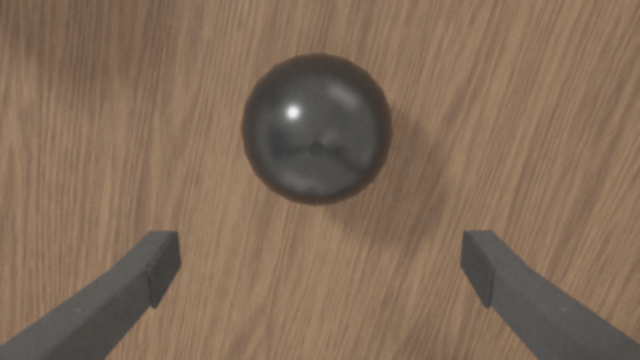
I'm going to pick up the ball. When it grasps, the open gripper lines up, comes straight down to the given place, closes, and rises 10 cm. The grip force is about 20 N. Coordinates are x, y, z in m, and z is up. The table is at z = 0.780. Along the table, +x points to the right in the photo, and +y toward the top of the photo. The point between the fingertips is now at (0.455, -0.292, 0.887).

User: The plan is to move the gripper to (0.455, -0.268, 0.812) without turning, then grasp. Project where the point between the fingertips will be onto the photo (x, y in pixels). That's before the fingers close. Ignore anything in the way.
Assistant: (319, 123)

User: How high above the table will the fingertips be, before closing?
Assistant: 0.032 m

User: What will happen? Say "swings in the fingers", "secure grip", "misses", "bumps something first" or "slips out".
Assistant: secure grip

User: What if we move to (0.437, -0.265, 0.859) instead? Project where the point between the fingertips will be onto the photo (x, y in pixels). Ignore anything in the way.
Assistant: (268, 140)

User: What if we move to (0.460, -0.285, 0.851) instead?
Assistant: (332, 188)
